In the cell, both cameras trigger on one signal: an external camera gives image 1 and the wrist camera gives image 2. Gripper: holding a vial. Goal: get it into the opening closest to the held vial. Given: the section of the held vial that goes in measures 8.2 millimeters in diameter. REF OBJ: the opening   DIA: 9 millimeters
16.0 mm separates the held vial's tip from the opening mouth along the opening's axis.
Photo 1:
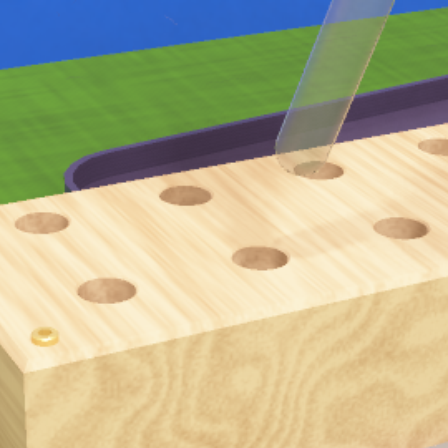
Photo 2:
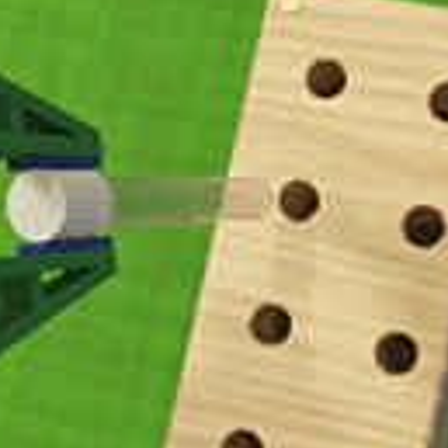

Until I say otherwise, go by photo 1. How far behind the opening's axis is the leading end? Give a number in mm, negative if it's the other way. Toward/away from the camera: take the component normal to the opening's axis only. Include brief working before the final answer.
Leading end at (293, 170), opening at (259, 256)
Gap along the axis ≈ 16.0 mm
Pushed straight in, it lands at (287, 265)
Its miss has a component of 7.5 px toward the viewer
Scale that way ≈ 2.8 px/mm
Offset = 7.5 / 2.8 = 2.7 mm
Answer: -2.7

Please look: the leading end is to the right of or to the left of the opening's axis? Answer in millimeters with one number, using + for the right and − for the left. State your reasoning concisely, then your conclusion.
Leading end at (293, 170), opening at (259, 256)
Gap along the axis ≈ 16.0 mm
Pushed straight in, it lands at (287, 265)
Its miss has a component of 28.2 px to the right
Scale that way ≈ 6.31 px/mm
Offset = 28.2 / 6.31 = 4.5 mm
Answer: 4.5

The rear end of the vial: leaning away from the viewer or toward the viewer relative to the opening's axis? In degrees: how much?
toward, 7°

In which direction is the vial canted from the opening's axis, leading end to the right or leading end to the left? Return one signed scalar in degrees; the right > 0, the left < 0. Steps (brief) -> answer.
Leading end at (293, 170)
20 mm back along its center line: (340, 56)
If it were straight, that would be at (300, 43)
The difference has a component of 40.5 px to the right
At about 6.92 px/mm, that's 40.5 / 6.92 = 5.9 mm
Its rear end leans asin(5.9 / 20) = 17° that way, so its leading end points to the left
Answer: -17
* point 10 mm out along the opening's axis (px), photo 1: (262, 198)
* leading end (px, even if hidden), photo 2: (262, 197)
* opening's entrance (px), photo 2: (298, 200)
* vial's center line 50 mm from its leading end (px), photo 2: (122, 202)
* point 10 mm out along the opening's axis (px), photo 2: (291, 194)
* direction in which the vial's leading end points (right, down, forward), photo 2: [0.44, -0.02, 0.90]
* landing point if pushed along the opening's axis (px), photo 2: (275, 207)

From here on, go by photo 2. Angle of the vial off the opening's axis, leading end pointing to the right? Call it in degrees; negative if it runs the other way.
16
